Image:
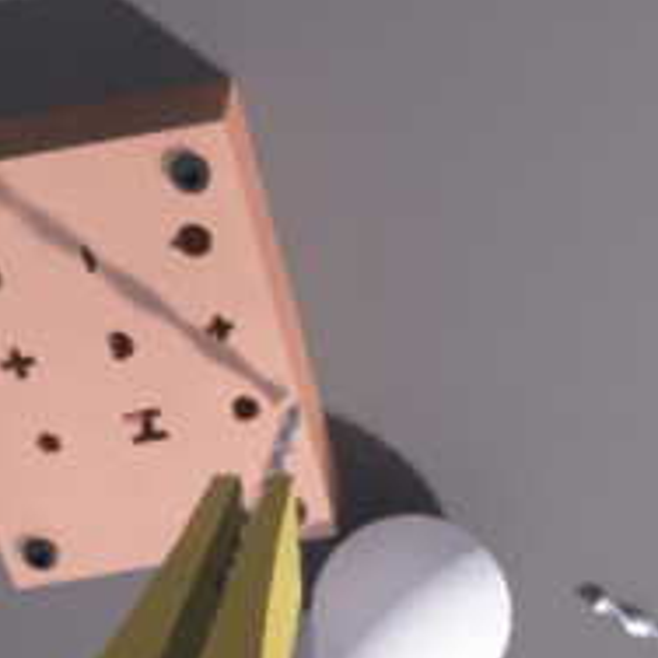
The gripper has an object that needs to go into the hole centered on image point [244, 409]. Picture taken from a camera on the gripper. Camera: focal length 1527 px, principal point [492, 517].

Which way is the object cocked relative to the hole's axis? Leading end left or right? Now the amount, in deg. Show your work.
Leading end at [295, 415]
10 mm back along its center line: [286, 441]
If it were straight, that would be at [292, 455]
The difference has a component of 7.6 px left
At about 7.93 px/mm, that's 7.6 / 7.93 = 1.0 mm
Its rear end leans asin(1.0 / 10) = 6° that way, so its leading end points right
Answer: Right, 6°

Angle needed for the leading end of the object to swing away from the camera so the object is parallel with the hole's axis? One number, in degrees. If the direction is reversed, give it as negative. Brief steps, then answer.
Leading end at [295, 415]
10 mm back along its center line: [286, 441]
If it were straight, that would be at [292, 455]
The difference has a component of 12.6 px toward the camera
At about 6.63 px/mm, that's 12.6 / 6.63 = 1.9 mm
Its rear end leans asin(1.9 / 10) = 11° that way, so its leading end points away from the camera
Answer: -11

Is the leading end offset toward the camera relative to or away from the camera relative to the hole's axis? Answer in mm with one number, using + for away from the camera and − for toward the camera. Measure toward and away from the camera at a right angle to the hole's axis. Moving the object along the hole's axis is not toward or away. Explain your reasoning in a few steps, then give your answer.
Leading end at [295, 415], hole at [244, 409]
Gap along the axis ≈ 2.1 mm
Pushed straight in, it lands at [296, 407]
Its miss has a component of 8.5 px toward the camera
Scale that way ≈ 6.41 px/mm
Offset = 8.5 / 6.41 = 1.3 mm
Answer: -1.3

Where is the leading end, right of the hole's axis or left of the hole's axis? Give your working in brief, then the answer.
Leading end at [295, 415], hole at [244, 409]
Gap along the axis ≈ 2.1 mm
Pushed straight in, it lands at [296, 407]
Its miss has a component of 51.4 px right
Scale that way ≈ 7.55 px/mm
Offset = 51.4 / 7.55 = 6.8 mm
Answer: Right

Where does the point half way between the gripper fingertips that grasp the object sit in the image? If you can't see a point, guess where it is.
[260, 530]

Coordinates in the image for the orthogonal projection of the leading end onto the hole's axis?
[243, 417]

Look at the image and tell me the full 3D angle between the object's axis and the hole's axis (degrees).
12°
